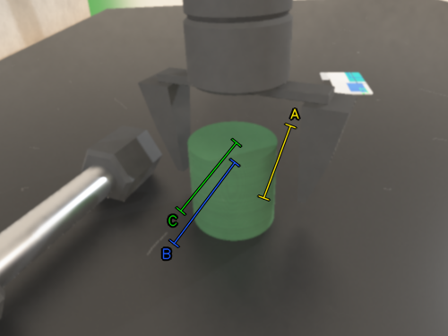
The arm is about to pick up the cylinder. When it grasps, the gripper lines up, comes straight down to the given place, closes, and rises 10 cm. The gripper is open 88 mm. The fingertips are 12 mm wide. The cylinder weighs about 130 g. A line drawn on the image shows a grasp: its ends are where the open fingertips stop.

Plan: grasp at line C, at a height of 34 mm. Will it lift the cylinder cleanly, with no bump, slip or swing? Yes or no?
Yes
